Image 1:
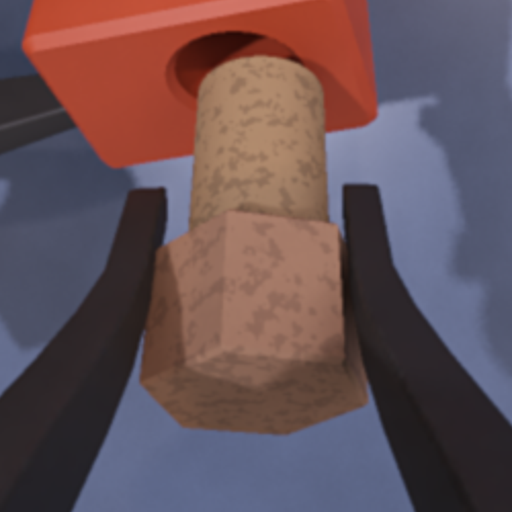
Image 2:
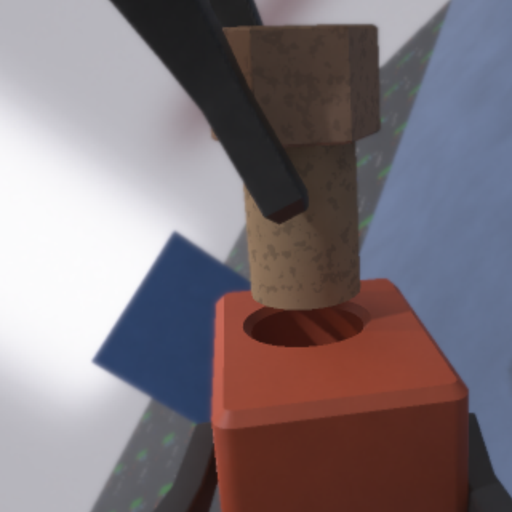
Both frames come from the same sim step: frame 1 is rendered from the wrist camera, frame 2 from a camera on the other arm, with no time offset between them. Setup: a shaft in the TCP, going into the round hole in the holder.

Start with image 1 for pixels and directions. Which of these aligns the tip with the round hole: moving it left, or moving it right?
left
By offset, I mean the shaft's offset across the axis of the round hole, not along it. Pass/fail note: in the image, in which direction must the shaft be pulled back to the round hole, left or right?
Left
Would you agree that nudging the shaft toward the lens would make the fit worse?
Yes
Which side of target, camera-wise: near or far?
Near.
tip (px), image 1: (261, 96)
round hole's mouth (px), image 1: (235, 78)
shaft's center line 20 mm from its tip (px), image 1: (259, 223)
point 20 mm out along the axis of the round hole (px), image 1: (231, 198)
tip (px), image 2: (306, 289)
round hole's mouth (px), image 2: (307, 320)
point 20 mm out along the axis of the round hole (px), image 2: (299, 198)
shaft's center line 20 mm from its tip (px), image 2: (299, 168)
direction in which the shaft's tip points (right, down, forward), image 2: [0.03, 0.96, 0.29]
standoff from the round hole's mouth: 3.9 mm
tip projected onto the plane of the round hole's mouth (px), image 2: (307, 311)
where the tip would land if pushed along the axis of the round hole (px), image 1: (261, 75)
